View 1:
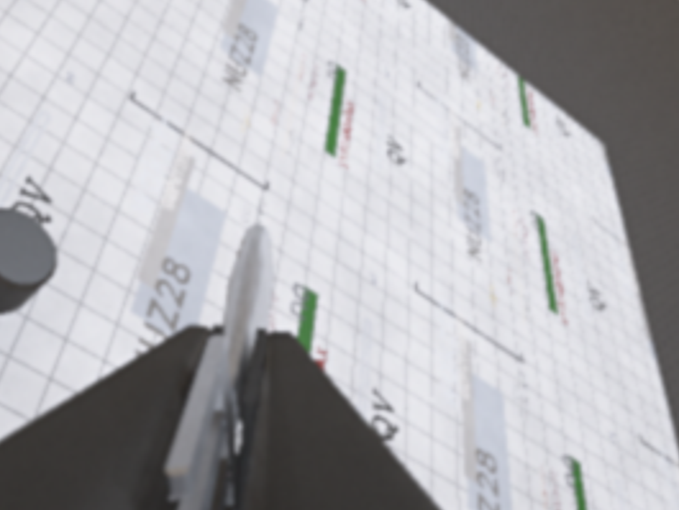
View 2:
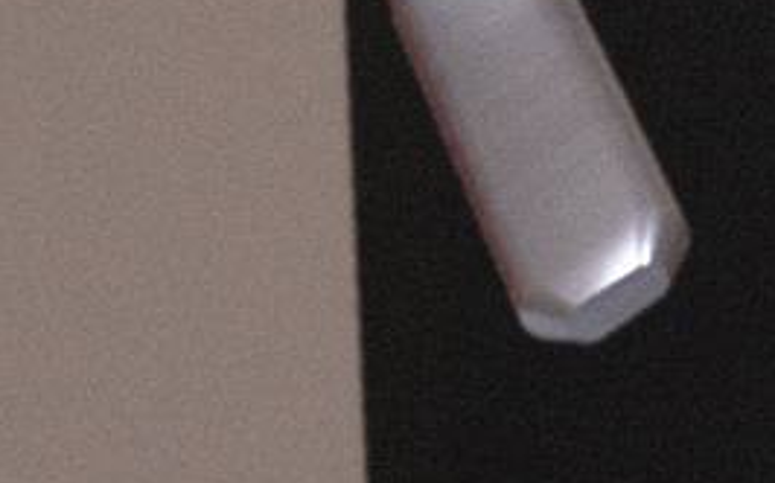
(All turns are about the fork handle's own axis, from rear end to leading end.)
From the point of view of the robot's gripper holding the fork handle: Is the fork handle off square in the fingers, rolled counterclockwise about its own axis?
Yes
